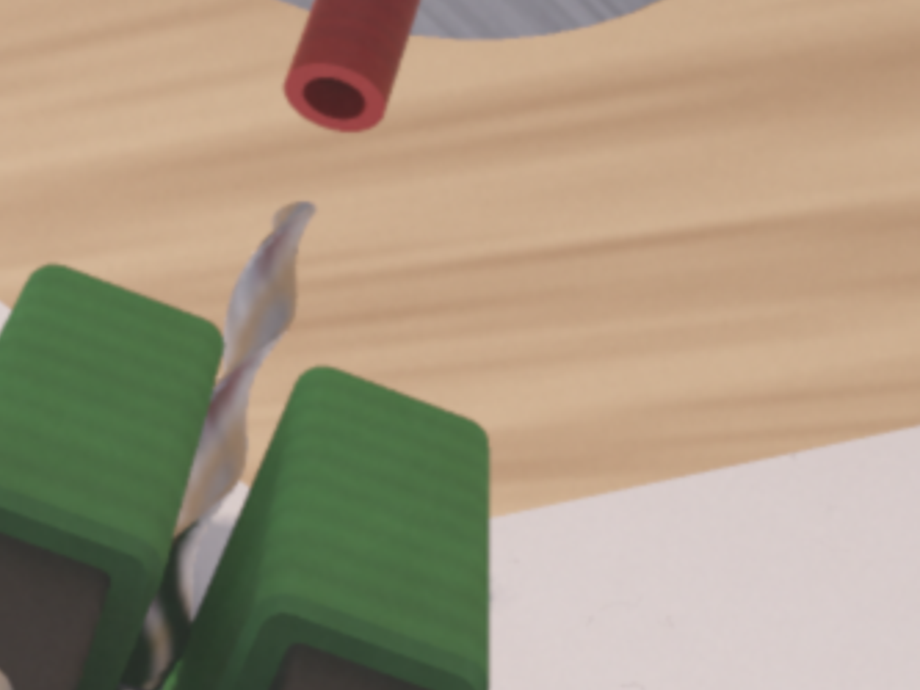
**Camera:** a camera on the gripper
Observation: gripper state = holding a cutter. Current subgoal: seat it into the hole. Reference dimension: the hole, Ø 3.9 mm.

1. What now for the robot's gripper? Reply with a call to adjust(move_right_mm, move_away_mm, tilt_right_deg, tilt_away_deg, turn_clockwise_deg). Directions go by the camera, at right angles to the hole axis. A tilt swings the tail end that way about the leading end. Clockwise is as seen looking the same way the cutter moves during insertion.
adjust(0.0, 0.0, 0, 0, 0)

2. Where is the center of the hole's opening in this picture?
[334, 98]

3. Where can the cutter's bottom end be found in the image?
[294, 214]

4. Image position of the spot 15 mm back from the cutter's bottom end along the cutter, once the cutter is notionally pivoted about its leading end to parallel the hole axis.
[212, 452]

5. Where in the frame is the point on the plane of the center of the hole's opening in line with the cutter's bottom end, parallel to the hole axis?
[334, 98]

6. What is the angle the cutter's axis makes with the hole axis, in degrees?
0°
